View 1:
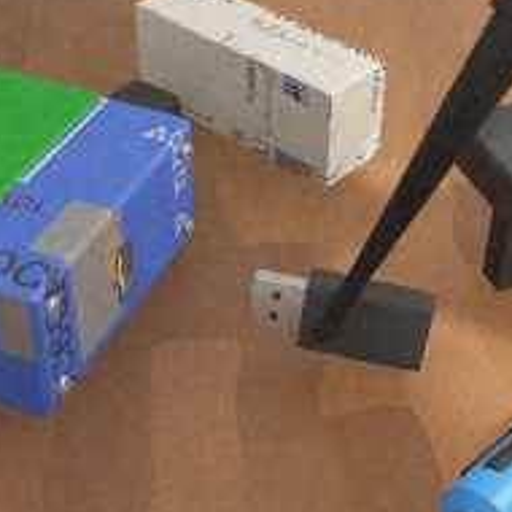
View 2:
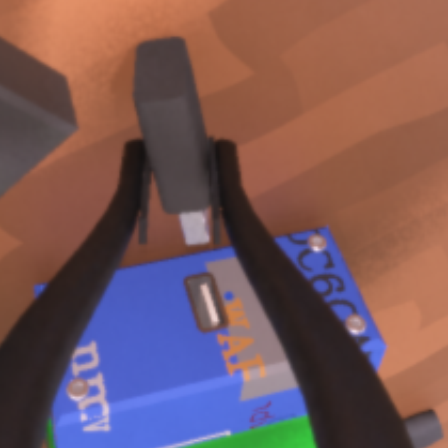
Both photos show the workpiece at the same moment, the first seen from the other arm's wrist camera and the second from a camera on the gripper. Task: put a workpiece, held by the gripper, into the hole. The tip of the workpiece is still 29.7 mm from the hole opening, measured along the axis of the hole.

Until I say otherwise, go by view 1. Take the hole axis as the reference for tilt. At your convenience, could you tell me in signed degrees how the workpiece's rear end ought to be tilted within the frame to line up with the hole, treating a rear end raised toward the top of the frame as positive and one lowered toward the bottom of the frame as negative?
-4°

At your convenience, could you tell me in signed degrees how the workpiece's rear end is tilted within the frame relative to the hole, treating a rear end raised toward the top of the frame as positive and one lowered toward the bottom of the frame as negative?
+4°

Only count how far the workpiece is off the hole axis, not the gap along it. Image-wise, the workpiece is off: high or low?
High

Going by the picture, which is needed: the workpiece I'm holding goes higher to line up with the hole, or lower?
lower

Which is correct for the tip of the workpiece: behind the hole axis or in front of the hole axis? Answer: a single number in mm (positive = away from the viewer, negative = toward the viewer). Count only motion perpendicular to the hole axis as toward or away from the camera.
2.9

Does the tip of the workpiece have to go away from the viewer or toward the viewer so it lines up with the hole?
Toward

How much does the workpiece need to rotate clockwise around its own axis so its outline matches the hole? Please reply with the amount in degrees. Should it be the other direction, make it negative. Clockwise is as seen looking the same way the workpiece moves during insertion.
-15

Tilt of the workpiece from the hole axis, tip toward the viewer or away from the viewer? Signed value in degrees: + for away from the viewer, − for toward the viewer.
-12

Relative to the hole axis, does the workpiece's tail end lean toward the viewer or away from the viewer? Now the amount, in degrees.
Away, 12°
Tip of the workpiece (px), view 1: (251, 296)
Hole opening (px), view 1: (125, 271)
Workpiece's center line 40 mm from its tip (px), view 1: (426, 333)
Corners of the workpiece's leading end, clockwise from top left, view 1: (257, 268), (249, 314), (246, 323), (253, 276)
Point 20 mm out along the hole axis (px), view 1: (205, 295)
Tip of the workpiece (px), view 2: (197, 220)
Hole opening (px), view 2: (205, 301)
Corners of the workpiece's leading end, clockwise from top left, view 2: (186, 199), (207, 196), (209, 243), (186, 245)
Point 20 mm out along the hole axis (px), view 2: (212, 246)
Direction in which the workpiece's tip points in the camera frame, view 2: [0.16, 0.79, 0.59]
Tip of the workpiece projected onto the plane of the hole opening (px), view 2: (189, 305)
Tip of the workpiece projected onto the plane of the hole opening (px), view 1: (133, 261)
